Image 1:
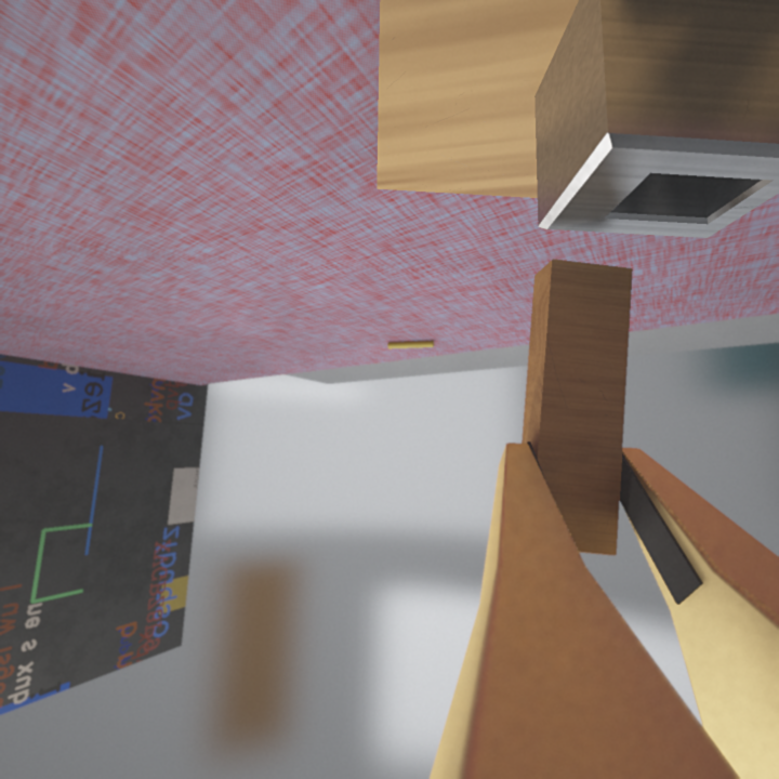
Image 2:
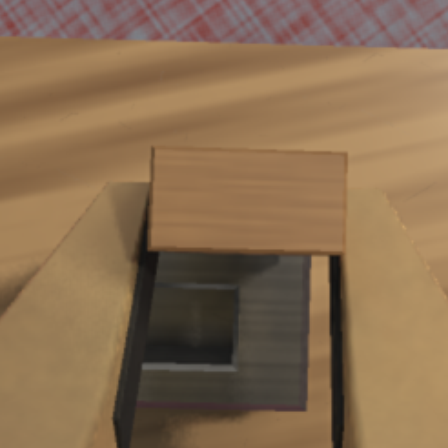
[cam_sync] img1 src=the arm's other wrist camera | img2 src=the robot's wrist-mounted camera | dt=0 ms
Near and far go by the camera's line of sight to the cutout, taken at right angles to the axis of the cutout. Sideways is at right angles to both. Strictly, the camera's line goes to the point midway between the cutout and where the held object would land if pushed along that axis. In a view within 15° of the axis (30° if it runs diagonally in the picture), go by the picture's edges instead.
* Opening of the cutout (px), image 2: [168, 326]
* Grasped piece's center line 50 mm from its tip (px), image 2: [246, 204]
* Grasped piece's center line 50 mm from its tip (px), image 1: [565, 508]
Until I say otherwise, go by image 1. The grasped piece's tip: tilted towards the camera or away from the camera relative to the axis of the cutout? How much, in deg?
Towards, 1 degree
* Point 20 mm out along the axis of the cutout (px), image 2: [148, 348]
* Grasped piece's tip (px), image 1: [581, 270]
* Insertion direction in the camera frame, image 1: [0.03, -0.99, 0.15]
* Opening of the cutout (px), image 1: [681, 200]
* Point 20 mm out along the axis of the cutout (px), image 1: [691, 308]
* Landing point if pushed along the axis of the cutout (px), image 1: [580, 243]
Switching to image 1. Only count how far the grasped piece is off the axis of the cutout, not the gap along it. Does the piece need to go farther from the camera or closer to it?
Closer to the camera, by 7.2 mm.
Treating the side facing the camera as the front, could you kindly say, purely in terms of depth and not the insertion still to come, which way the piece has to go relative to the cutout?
Toward the front
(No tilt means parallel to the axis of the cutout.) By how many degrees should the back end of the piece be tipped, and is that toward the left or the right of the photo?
6°, toward the right.
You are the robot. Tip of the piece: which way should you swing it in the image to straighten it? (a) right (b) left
b
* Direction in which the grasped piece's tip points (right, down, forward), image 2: [-0.08, 0.09, 0.99]
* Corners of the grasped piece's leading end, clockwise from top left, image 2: [179, 190], [297, 193], [296, 255], [177, 252]
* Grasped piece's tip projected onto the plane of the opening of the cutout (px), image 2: [240, 221]
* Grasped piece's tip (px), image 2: [237, 223]
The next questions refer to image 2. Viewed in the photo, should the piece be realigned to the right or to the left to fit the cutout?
Left
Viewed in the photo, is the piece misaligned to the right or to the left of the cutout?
Right
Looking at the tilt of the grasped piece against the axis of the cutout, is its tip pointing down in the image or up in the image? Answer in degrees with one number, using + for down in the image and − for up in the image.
4
